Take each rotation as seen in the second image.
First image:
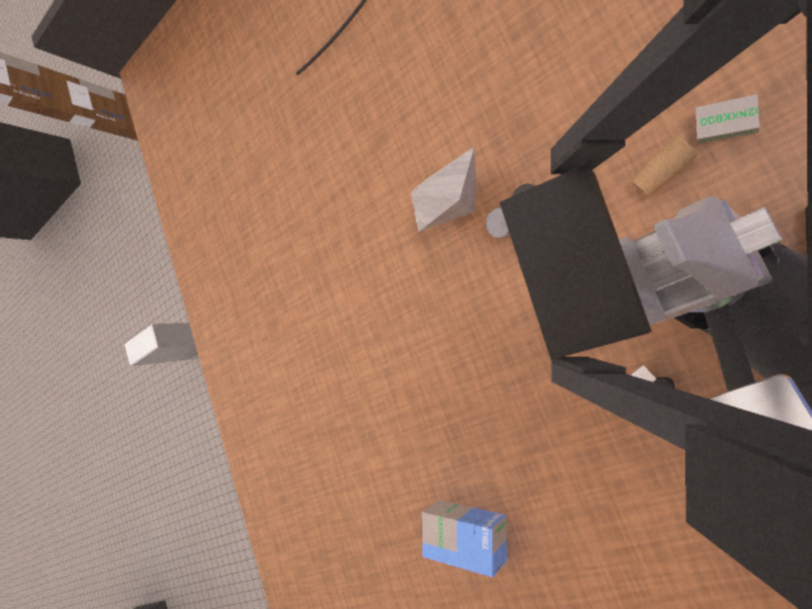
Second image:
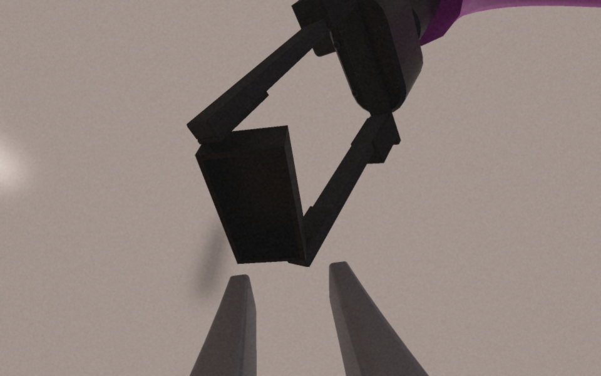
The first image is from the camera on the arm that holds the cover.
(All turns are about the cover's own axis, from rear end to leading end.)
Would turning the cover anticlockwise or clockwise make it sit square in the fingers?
Anticlockwise
